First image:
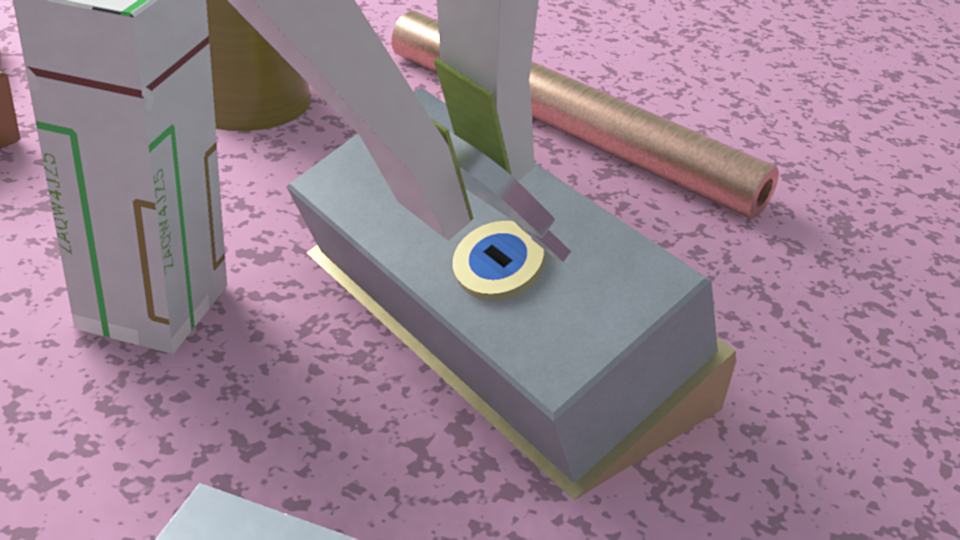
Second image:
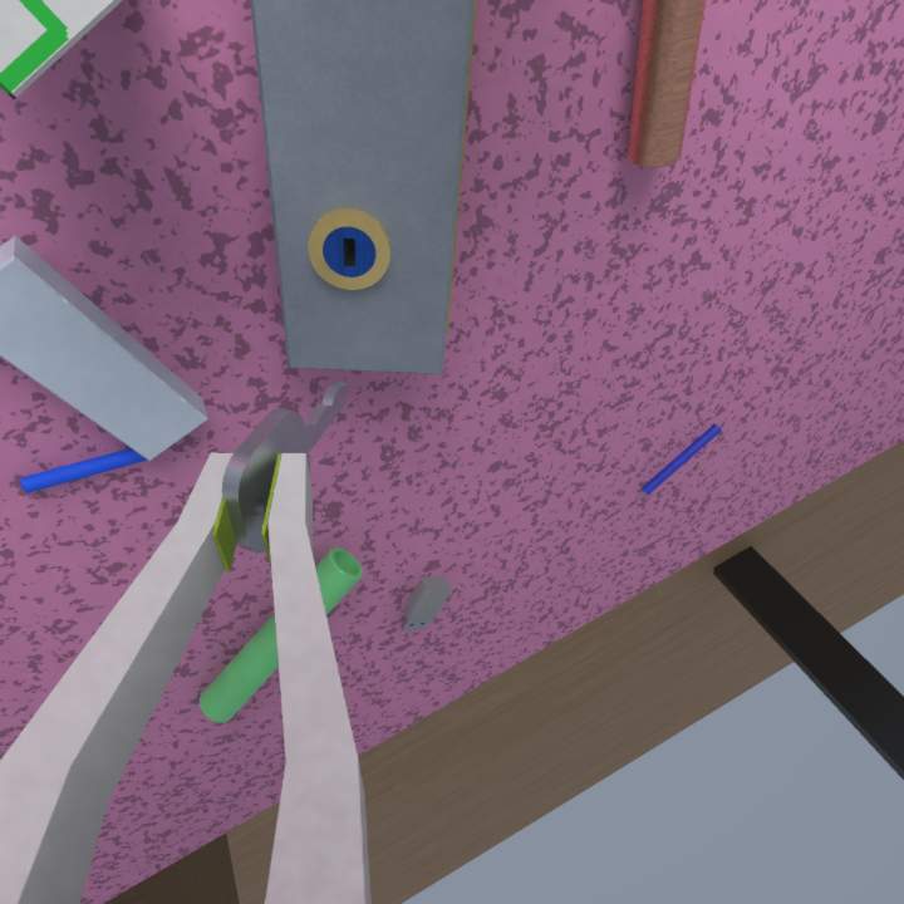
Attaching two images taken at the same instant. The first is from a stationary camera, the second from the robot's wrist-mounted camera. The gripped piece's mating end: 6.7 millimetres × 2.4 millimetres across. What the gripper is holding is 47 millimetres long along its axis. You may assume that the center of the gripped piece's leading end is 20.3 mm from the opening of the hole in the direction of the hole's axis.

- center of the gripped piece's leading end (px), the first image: (560, 254)
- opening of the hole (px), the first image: (497, 256)
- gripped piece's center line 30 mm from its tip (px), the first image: (486, 184)
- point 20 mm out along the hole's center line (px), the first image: (476, 191)
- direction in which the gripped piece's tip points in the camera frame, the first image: [0.46, 0.36, 0.81]
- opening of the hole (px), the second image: (349, 252)
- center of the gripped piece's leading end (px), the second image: (344, 386)
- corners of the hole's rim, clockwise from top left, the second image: (343, 237), (354, 238), (355, 266), (344, 266)
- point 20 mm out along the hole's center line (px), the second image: (342, 292)
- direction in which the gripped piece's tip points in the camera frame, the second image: [0.31, -0.62, 0.72]
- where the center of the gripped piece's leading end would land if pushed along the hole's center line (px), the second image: (350, 341)
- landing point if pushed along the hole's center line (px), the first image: (577, 319)
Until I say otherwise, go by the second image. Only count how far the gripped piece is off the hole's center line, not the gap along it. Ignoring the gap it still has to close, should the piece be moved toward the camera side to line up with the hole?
Yes
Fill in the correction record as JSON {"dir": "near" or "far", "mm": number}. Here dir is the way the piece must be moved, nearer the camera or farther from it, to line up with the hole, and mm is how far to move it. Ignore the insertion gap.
{"dir": "near", "mm": 24}
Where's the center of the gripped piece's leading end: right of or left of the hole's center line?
right
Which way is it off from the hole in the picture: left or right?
Right
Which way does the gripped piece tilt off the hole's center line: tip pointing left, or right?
right
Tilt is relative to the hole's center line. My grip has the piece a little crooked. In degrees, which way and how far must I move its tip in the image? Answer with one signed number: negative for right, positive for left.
20°
